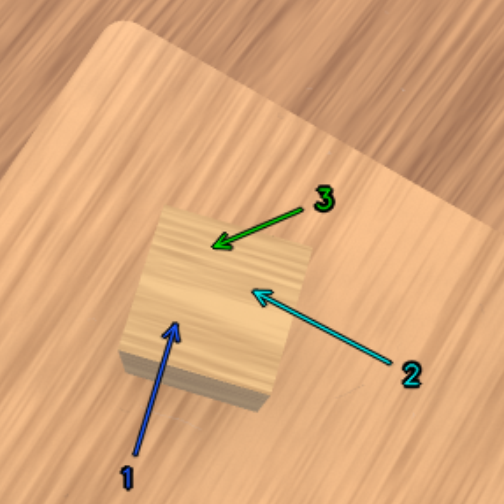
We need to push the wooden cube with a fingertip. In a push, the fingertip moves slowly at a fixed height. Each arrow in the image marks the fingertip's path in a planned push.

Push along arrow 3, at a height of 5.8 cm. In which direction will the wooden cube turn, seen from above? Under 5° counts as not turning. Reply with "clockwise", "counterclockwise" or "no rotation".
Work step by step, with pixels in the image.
The push goes from [301, 209] to [214, 246].
In the image, it goes mostly left.
The center of mass is at [213, 314]. Projected to the push's height, it's at [215, 300].
The push's line passes above the center of mass.
Pushing left, above the center of mass, turns it counterclockwise.
Answer: counterclockwise
